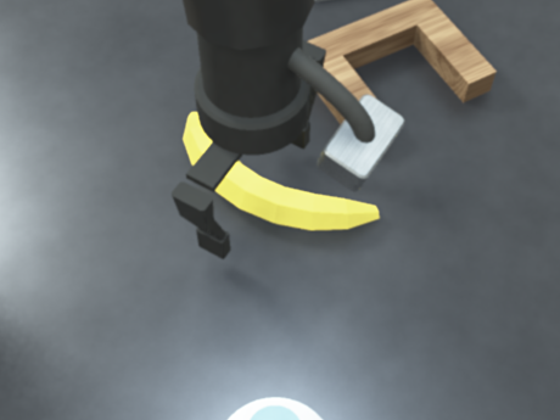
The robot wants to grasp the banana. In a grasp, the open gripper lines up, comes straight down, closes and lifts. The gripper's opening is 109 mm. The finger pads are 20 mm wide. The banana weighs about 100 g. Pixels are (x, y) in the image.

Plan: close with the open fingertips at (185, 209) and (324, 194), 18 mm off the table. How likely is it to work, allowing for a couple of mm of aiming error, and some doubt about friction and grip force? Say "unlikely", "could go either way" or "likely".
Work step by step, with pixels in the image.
Way in: a finger hits the banana at (326, 196).
Answer: unlikely
